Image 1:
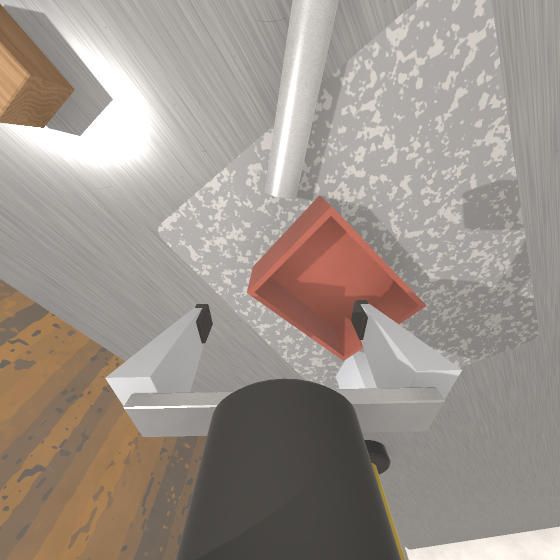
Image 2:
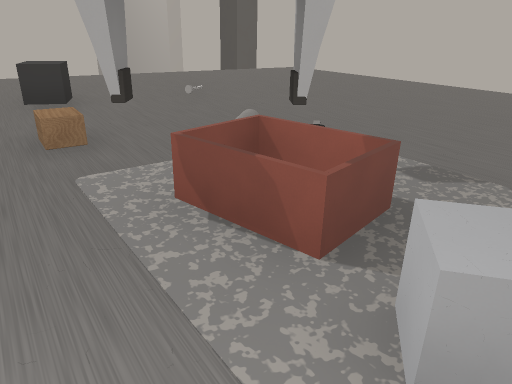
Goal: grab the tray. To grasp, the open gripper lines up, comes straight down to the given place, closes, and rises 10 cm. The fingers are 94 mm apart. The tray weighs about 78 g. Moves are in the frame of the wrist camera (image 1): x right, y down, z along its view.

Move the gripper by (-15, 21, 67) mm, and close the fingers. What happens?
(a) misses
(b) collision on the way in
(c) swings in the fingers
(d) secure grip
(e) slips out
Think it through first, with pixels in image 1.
Open fingertips: (218, 324) and (314, 322)
Their height above the table: 15 mm
Way in: a finger hits the tray at (328, 345).
Answer: b

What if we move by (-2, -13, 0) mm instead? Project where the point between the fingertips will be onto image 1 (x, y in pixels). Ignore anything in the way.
(277, 292)
